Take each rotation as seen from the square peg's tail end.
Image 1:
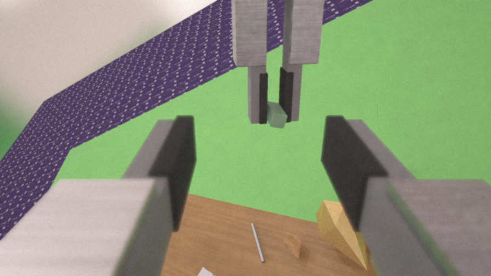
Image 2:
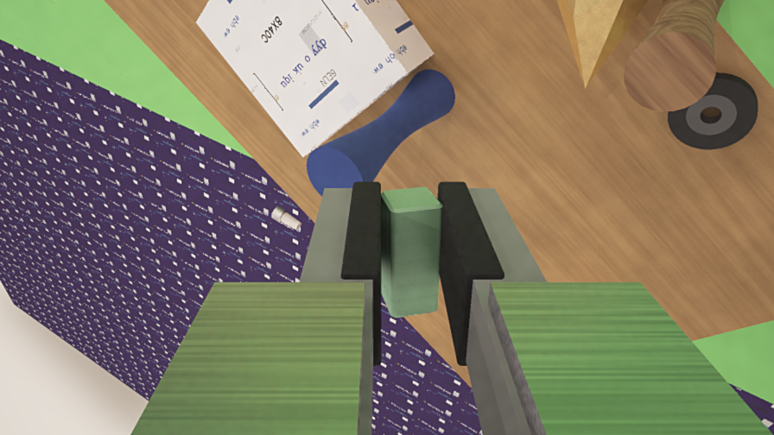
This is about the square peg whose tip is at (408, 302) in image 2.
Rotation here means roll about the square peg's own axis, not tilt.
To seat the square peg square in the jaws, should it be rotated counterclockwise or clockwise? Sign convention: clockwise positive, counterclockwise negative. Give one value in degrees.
13
